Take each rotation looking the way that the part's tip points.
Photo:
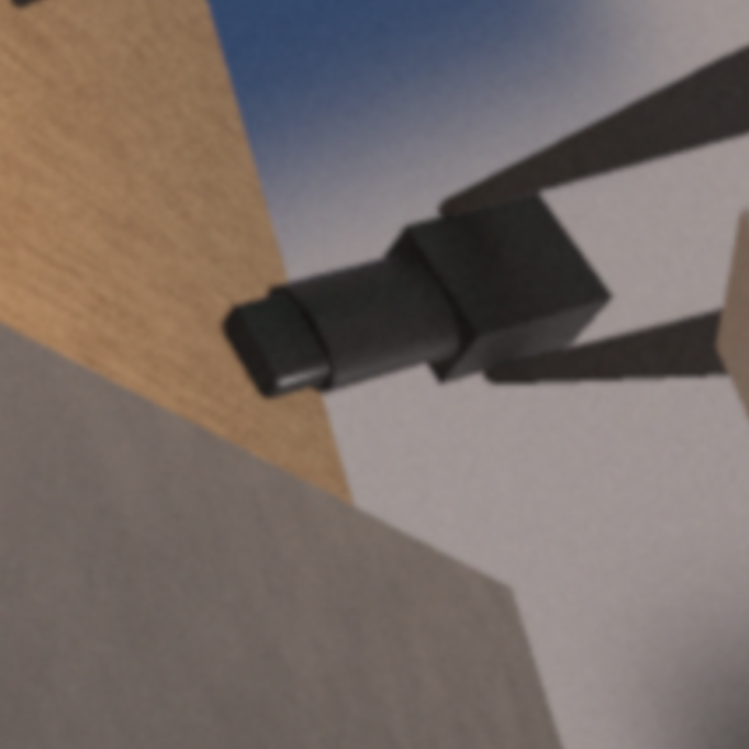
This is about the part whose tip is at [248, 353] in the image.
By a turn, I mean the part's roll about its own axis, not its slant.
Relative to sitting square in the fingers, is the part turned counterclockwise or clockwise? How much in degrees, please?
27° clockwise
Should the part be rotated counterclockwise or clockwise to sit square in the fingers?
Counterclockwise
